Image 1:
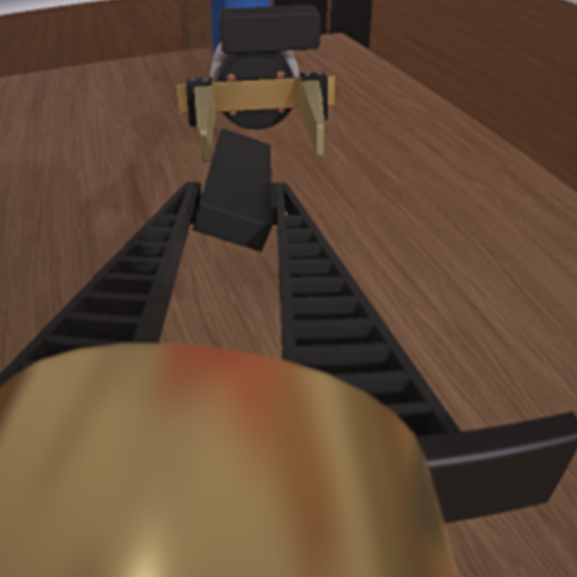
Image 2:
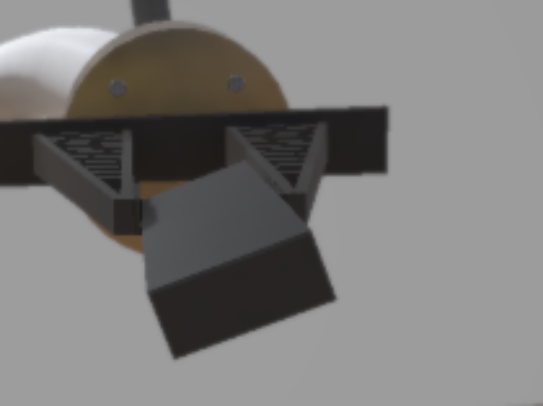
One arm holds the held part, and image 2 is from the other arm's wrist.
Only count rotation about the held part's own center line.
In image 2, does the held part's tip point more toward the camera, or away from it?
toward
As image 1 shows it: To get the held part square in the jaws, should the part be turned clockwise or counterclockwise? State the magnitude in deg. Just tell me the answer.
counterclockwise, 20°
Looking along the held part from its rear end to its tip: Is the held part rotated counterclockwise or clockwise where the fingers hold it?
clockwise
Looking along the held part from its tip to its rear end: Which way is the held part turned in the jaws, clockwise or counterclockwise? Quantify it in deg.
counterclockwise, 20°
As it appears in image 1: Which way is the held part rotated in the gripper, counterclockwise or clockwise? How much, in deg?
clockwise, 20°
